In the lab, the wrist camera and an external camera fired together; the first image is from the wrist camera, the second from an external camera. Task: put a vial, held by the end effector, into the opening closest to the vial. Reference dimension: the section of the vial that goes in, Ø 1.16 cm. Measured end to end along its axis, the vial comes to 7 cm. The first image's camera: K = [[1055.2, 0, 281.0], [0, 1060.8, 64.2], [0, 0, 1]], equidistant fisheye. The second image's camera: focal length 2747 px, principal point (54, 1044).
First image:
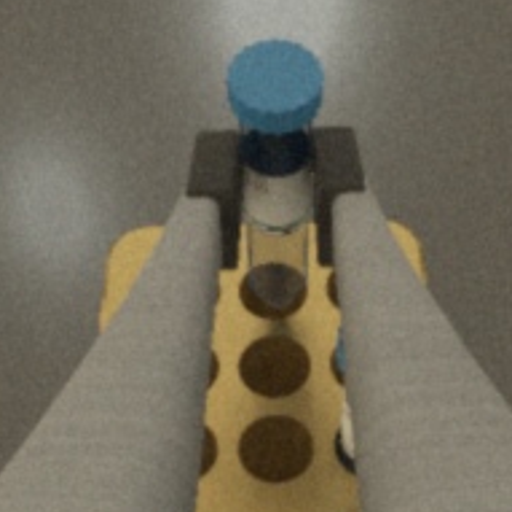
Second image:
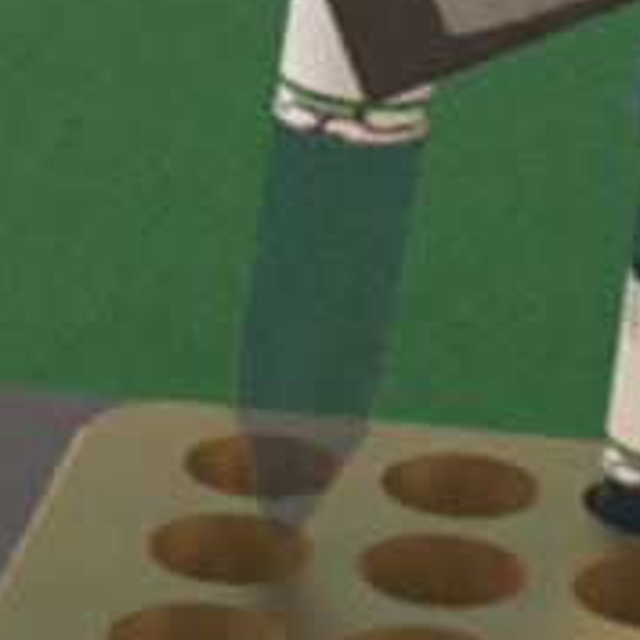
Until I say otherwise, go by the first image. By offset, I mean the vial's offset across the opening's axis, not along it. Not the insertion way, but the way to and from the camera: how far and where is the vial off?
4 mm too close to the camera
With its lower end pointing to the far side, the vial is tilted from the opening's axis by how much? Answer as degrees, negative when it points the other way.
+5
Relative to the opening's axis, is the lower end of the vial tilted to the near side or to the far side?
far side
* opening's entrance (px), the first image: (273, 290)
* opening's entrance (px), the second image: (231, 547)
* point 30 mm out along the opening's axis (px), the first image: (267, 198)
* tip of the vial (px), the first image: (278, 302)
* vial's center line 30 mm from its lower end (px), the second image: (340, 178)
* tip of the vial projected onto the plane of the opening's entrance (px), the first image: (278, 307)
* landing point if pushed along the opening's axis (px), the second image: (281, 547)
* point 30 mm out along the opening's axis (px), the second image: (251, 198)
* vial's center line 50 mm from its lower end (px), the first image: (276, 155)
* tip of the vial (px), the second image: (282, 529)
